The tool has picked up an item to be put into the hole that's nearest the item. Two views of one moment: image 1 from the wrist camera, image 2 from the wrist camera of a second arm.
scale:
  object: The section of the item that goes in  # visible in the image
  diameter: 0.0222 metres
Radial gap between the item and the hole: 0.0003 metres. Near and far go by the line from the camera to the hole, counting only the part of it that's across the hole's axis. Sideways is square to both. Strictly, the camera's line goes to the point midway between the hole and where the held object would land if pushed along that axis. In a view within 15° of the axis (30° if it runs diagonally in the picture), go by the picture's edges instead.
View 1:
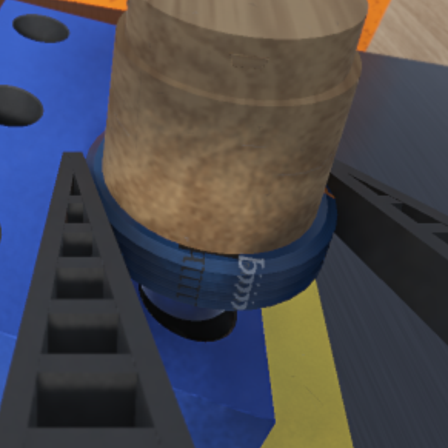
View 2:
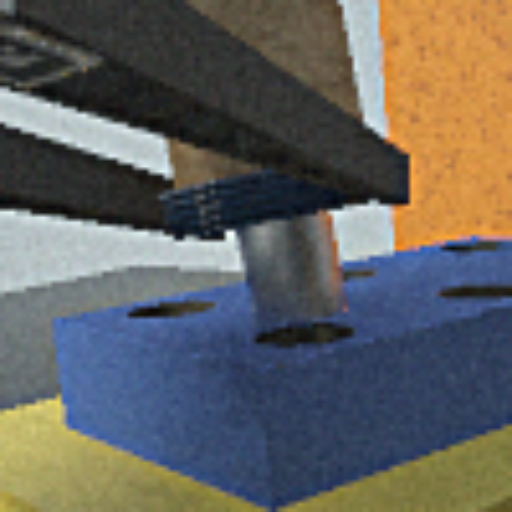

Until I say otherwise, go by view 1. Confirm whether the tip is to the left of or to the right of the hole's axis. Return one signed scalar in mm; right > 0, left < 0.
-1.8

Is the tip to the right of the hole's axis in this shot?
no

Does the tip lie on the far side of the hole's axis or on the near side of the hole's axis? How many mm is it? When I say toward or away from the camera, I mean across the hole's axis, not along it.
0.5 mm to the far side

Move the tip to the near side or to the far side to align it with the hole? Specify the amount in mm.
0.5 mm to the near side

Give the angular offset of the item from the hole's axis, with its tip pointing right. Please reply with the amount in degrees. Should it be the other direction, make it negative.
8

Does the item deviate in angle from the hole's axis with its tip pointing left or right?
right
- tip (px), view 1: (184, 283)
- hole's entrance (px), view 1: (187, 298)
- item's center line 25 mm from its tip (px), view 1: (200, 206)
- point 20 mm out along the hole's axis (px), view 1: (212, 239)
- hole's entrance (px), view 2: (304, 334)
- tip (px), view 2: (302, 318)
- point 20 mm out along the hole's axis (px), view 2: (297, 248)
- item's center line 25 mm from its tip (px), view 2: (281, 212)
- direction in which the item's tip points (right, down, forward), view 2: [0.19, 0.98, 0.09]
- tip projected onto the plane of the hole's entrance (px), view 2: (303, 333)
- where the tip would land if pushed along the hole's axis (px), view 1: (180, 293)
